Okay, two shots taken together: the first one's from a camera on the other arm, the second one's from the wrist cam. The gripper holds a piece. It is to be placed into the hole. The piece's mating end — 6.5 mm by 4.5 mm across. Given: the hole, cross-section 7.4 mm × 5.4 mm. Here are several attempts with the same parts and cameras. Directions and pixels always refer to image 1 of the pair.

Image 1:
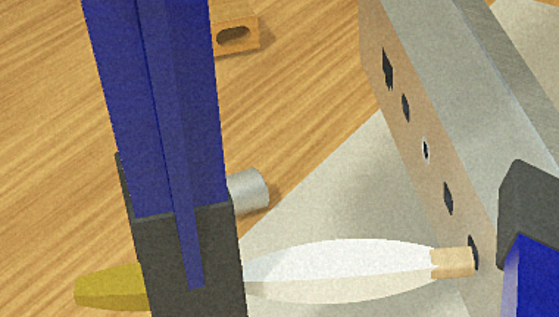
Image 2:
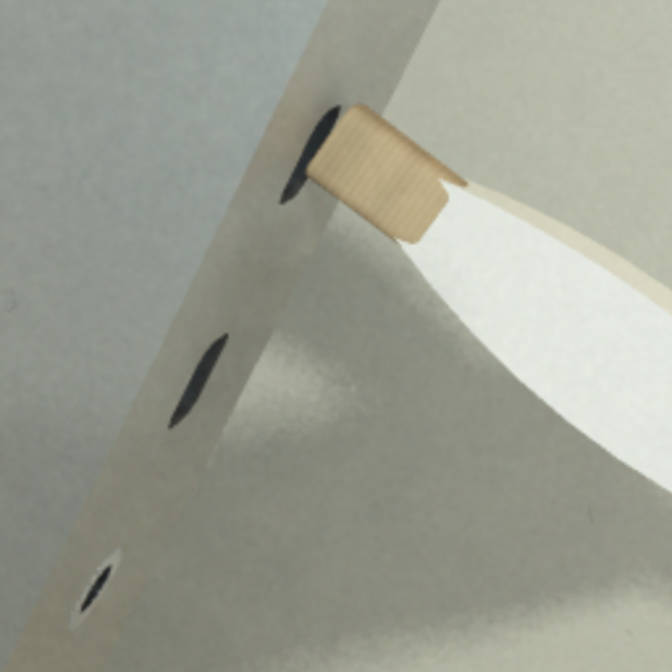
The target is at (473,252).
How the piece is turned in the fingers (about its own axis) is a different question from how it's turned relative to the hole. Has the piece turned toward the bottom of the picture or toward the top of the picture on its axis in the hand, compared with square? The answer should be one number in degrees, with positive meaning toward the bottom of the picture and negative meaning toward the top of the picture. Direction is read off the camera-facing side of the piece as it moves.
5
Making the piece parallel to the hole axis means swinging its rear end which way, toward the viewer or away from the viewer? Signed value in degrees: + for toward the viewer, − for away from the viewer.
6
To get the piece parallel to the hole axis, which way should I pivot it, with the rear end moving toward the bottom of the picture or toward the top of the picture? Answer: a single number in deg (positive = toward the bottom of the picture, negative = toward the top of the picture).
5
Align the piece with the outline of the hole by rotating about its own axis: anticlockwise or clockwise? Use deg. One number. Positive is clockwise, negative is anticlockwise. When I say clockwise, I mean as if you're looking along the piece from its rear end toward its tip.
-5
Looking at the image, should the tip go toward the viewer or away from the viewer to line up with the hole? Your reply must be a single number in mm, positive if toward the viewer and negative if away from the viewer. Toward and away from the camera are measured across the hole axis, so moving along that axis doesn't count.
-0.7
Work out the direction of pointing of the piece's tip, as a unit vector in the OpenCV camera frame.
[0.98, -0.08, 0.18]
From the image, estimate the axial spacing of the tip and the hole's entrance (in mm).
0.7 mm

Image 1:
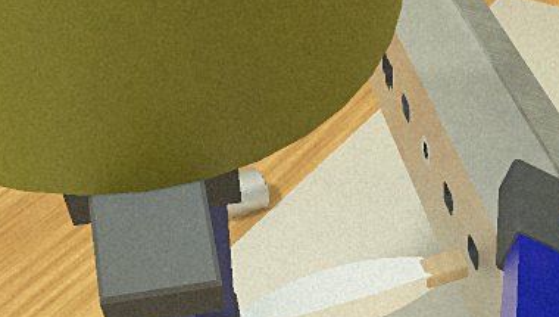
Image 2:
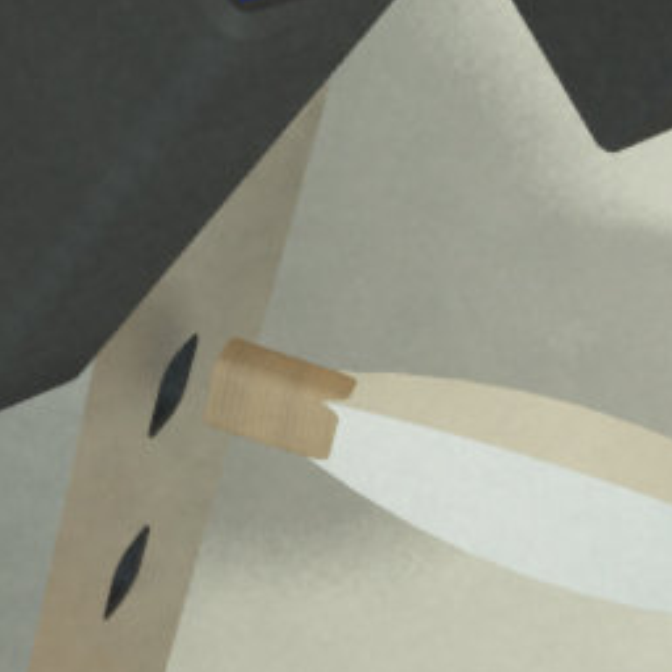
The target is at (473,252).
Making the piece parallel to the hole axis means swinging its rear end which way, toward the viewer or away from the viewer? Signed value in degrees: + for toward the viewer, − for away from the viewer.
2
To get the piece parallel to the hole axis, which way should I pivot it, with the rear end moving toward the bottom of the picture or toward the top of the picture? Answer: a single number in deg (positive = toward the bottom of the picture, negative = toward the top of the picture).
-7
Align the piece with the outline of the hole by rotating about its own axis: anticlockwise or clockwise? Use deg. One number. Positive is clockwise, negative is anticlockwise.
-1
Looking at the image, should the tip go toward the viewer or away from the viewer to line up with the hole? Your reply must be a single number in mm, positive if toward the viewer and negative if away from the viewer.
0.6
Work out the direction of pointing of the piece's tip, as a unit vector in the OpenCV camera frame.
[0.93, -0.28, 0.23]
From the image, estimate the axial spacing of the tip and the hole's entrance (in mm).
2.4 mm

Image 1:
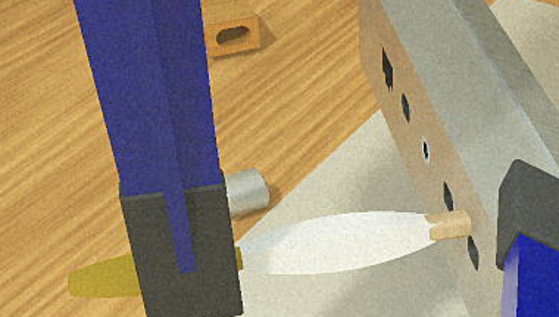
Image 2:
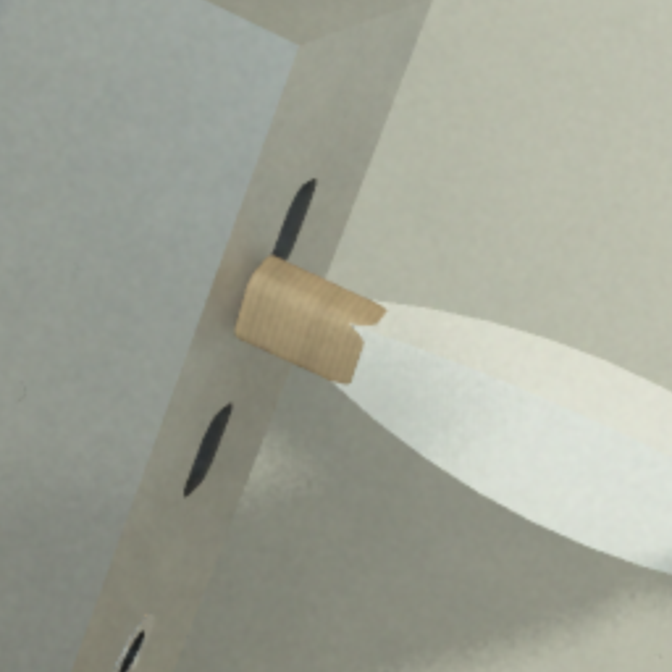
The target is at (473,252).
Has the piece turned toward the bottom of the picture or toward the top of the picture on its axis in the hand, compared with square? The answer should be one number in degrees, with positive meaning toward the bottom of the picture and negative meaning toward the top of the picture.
-15
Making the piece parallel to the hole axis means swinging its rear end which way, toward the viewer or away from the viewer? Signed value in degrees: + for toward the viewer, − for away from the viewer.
0
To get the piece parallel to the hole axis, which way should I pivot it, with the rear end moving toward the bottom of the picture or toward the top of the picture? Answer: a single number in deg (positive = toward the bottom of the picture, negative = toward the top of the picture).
0
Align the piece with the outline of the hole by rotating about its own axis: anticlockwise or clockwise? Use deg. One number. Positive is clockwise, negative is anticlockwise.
15
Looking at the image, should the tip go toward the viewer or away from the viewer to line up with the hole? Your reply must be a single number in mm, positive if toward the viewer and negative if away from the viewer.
0.3
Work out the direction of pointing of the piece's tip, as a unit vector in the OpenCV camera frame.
[0.95, -0.16, 0.27]
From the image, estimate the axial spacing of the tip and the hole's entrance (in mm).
0.2 mm

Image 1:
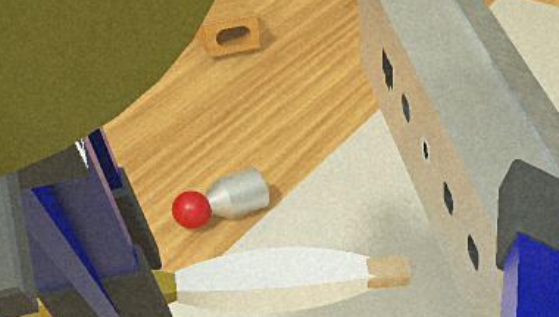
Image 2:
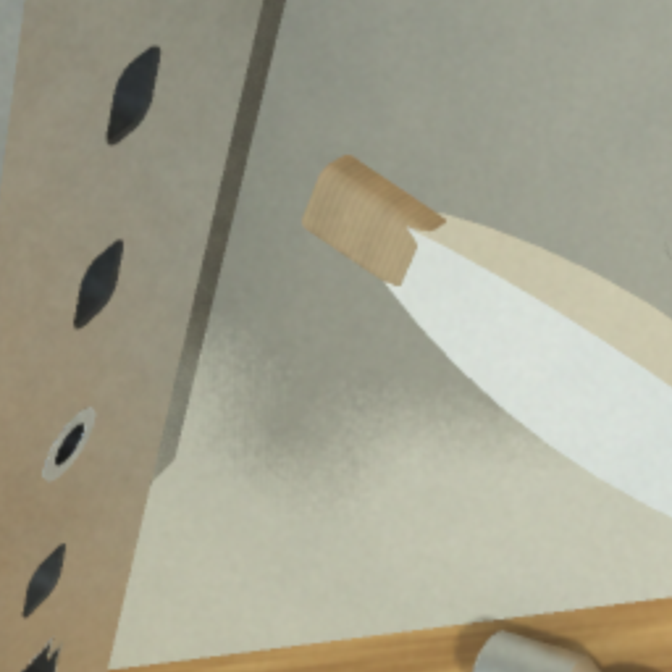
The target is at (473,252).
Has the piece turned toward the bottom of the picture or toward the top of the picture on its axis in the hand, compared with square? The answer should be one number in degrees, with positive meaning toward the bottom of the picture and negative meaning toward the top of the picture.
-15
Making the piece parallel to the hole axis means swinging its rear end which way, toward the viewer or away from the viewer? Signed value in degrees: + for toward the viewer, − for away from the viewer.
-3
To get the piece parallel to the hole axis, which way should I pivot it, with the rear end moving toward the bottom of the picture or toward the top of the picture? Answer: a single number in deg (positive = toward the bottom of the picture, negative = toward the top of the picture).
5
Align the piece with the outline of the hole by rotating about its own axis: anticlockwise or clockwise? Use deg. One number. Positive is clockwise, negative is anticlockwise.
-8
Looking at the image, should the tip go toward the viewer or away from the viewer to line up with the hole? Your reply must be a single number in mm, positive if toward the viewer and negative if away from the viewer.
5.4
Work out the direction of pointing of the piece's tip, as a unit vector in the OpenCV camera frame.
[0.94, -0.07, 0.32]
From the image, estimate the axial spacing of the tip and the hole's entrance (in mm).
14.2 mm

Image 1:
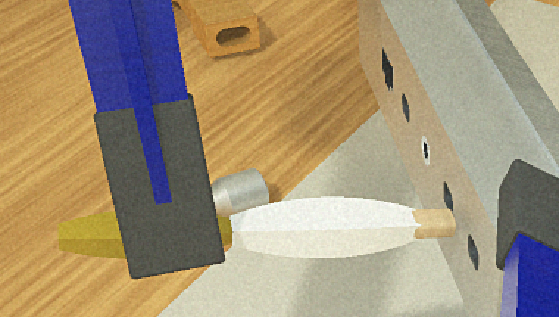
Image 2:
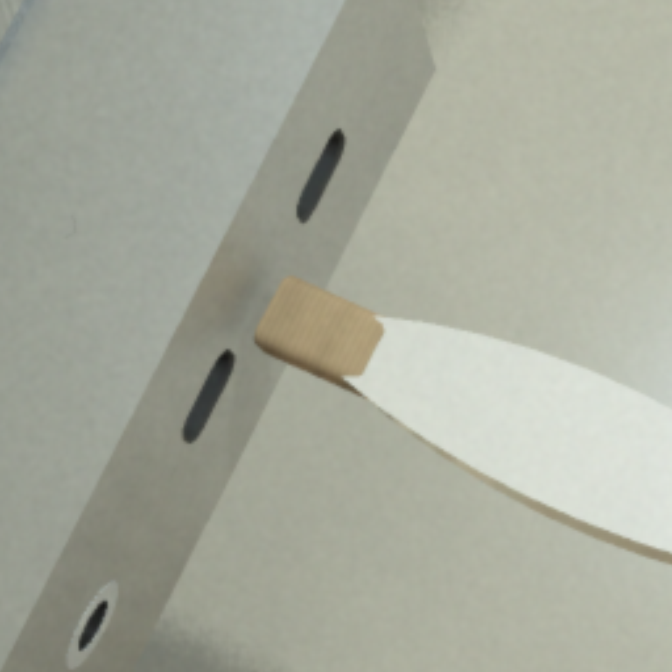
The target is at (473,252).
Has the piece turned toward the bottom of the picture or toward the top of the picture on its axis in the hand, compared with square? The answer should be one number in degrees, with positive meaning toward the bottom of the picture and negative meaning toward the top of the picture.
29
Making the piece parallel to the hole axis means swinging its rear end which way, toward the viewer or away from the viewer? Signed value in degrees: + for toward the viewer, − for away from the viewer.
-5
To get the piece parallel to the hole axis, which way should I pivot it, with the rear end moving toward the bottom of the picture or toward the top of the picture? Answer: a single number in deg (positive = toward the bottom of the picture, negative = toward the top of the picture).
6
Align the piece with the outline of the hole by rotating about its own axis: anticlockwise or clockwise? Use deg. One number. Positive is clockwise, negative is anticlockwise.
-2
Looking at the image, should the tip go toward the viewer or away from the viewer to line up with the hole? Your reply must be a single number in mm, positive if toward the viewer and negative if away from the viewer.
9.2
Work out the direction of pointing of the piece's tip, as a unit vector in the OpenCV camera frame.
[0.93, -0.05, 0.35]
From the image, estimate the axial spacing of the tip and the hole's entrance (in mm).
1.6 mm
